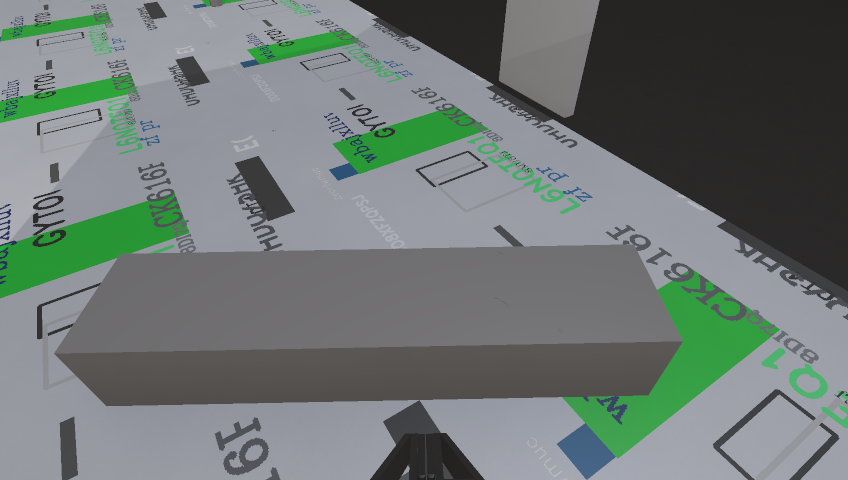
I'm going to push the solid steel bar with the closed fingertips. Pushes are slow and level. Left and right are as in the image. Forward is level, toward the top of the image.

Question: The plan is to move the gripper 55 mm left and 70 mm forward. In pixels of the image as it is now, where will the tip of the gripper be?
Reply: (261, 234)

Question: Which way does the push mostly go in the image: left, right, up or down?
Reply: up

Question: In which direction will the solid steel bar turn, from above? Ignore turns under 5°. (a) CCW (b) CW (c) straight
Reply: b
